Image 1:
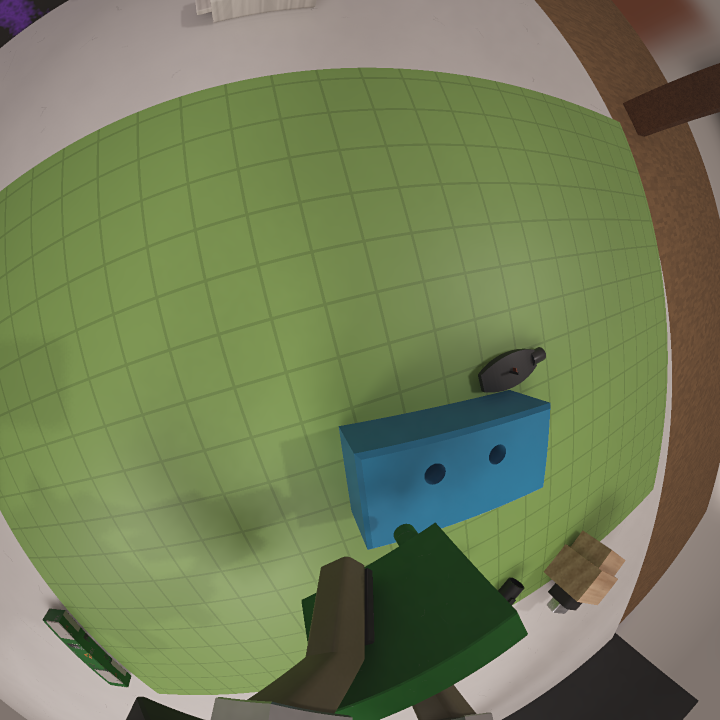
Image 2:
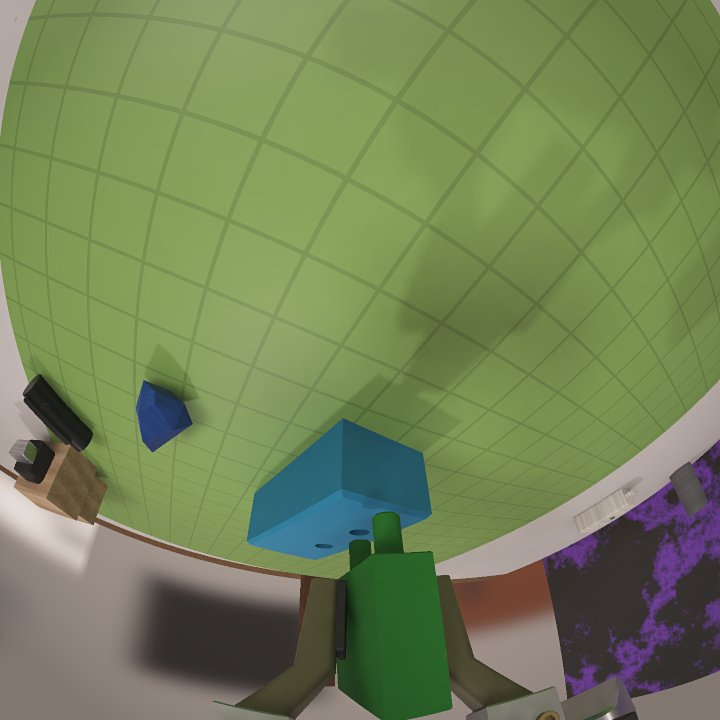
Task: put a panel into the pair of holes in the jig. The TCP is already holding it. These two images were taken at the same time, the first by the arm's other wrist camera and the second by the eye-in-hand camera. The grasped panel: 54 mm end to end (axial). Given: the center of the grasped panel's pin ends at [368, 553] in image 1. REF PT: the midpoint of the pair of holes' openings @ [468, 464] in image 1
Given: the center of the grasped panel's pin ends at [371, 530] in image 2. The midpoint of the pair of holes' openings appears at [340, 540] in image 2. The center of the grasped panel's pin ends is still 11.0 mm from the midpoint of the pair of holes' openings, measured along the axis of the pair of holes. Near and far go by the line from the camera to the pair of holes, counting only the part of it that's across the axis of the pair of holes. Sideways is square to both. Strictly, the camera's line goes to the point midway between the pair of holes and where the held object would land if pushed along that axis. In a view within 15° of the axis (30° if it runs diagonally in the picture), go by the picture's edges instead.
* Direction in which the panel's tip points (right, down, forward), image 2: [-0.05, -0.68, 0.73]
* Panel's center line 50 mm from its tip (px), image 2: [382, 687]
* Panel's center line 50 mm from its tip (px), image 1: [425, 670]
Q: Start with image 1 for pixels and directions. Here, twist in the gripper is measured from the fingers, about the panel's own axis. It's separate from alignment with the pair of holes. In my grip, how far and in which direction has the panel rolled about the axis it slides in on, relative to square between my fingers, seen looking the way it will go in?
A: 15° clockwise
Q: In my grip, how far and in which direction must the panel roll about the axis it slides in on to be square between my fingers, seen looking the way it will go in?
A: 15° counterclockwise
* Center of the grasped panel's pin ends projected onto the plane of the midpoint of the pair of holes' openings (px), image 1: [360, 535]
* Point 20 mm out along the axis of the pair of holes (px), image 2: [340, 581]
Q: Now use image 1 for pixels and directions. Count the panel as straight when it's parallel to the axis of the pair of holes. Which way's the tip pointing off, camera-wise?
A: Away from the camera.
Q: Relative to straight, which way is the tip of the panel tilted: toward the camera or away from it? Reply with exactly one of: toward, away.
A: away
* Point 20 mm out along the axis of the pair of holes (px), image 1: [498, 487]
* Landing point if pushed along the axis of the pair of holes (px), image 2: [370, 499]
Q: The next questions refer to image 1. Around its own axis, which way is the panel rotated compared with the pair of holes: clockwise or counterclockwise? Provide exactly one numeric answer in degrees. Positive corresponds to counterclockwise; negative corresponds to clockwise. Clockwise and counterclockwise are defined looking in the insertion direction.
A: 23
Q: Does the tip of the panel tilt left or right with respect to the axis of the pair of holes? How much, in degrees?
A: Left, 1 degree
